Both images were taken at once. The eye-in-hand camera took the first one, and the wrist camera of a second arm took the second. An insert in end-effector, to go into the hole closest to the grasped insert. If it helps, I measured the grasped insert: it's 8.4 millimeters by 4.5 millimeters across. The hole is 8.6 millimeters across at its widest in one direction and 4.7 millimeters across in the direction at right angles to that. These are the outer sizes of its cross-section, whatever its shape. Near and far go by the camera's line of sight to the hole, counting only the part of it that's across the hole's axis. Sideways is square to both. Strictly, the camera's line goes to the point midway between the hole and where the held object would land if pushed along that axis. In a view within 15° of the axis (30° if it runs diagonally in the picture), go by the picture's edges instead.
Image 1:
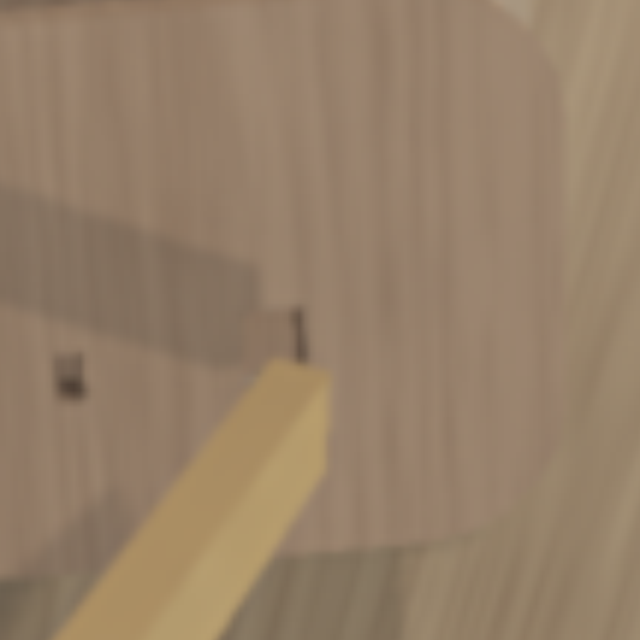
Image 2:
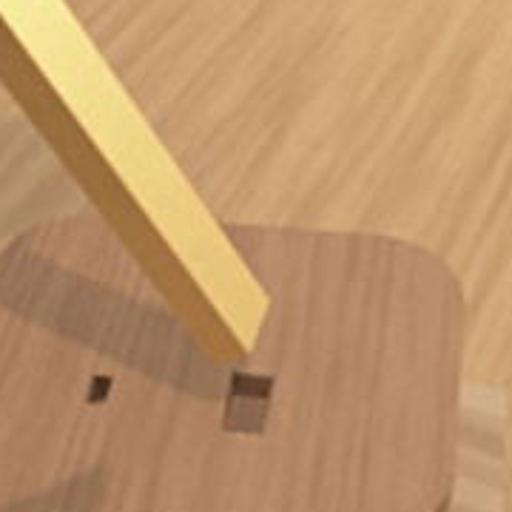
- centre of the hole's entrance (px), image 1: (275, 359)
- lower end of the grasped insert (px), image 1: (298, 414)
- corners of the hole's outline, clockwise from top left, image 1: (243, 314), (302, 309), (306, 404), (248, 409)
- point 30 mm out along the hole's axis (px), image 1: (366, 581)
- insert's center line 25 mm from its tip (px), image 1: (177, 586)
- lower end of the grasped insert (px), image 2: (242, 331)
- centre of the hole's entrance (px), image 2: (246, 402)
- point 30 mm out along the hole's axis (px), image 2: (233, 182)
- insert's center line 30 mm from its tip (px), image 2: (74, 100)
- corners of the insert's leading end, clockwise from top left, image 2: (234, 310), (269, 300), (249, 354), (213, 363)
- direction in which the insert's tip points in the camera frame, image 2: [0.48, 0.68, 0.55]
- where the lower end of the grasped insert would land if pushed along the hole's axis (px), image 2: (245, 397)
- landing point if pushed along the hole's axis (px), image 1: (272, 350)

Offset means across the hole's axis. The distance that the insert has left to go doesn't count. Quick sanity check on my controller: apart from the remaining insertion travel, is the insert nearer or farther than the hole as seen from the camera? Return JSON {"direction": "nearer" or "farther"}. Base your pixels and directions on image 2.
{"direction": "farther"}

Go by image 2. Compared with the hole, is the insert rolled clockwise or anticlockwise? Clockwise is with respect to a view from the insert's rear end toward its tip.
clockwise

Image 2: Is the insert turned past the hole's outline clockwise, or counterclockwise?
clockwise

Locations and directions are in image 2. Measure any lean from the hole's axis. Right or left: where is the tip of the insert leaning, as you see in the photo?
right

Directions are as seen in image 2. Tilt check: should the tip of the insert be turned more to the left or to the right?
left

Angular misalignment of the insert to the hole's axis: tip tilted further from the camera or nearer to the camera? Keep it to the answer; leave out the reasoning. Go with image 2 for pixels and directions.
nearer

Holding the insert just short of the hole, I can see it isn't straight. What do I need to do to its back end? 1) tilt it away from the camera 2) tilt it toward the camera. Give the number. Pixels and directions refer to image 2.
2
